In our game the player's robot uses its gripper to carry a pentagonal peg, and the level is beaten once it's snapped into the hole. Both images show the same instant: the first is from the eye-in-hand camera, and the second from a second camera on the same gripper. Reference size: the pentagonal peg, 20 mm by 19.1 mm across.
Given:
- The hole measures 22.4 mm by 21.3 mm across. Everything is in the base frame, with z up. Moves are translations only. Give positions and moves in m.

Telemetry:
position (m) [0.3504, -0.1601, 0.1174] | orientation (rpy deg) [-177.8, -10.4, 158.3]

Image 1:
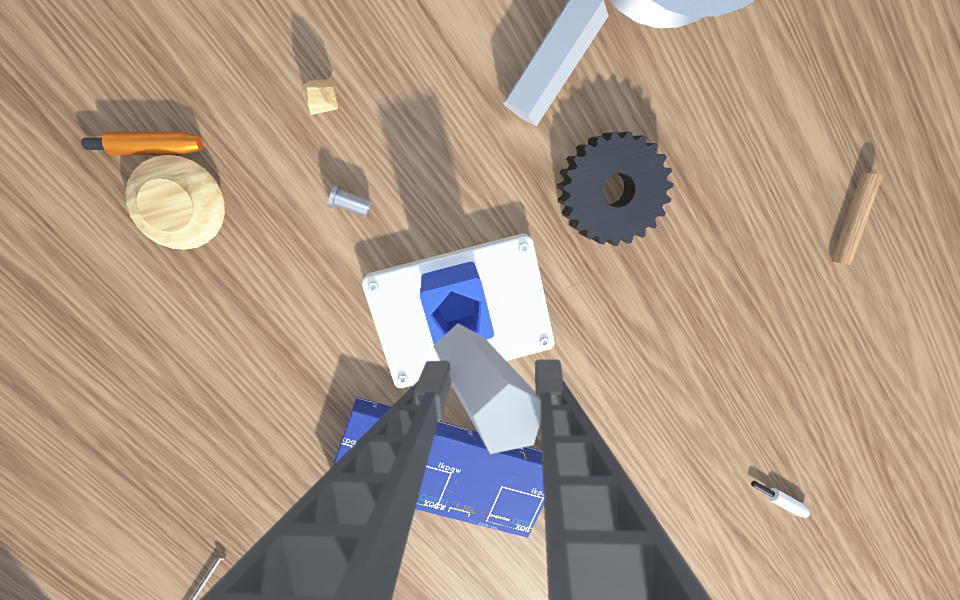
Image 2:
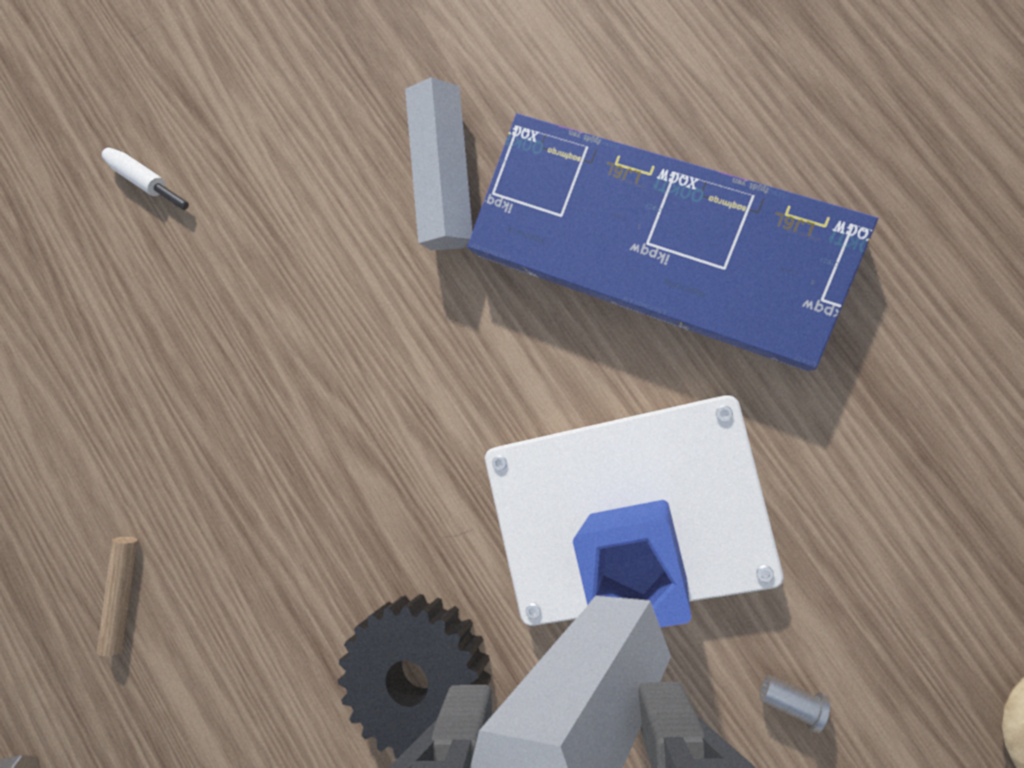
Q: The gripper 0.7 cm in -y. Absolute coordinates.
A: [0.3504, -0.1671, 0.1174]
